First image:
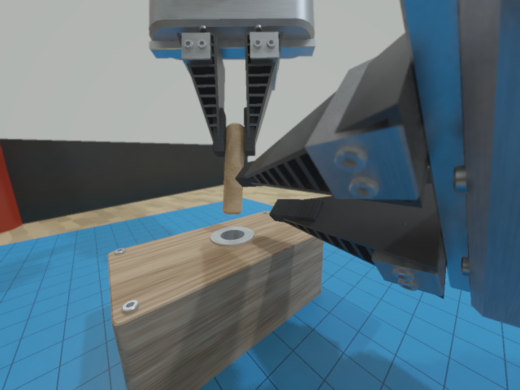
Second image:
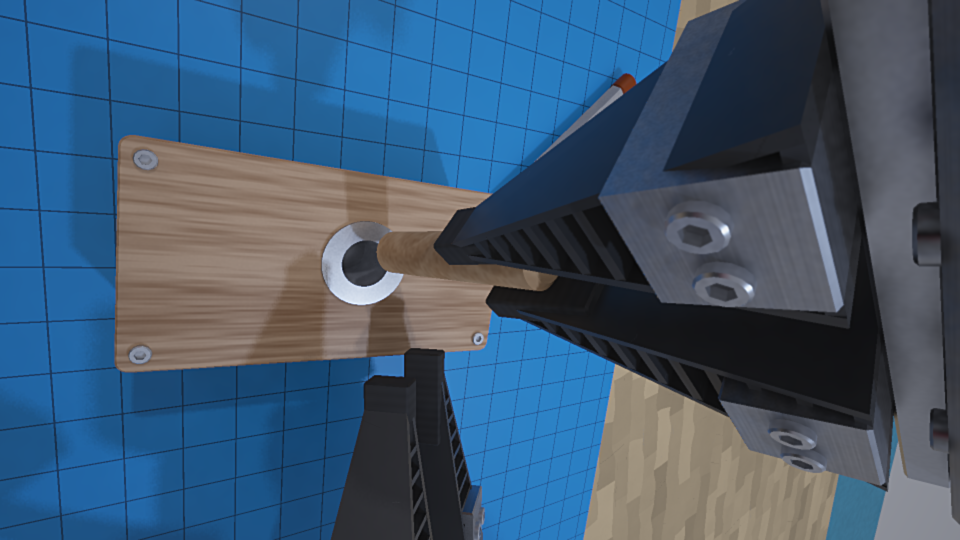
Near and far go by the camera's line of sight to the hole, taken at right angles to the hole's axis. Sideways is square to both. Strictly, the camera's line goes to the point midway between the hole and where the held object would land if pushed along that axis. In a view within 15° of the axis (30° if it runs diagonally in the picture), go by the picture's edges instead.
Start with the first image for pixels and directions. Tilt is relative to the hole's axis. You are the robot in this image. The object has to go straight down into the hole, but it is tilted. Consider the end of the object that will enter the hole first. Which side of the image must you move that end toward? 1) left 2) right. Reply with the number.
2
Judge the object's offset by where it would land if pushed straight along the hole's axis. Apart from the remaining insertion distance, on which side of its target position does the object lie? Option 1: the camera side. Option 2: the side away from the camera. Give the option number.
2
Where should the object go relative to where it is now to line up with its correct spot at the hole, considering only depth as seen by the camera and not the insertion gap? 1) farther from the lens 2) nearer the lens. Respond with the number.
2
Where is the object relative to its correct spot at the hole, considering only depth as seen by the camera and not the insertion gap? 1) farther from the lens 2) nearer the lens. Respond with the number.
1
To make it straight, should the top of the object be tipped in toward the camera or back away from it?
It should be tipped 14 degrees in toward the camera.
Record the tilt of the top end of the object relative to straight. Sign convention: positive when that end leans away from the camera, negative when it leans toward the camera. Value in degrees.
14°
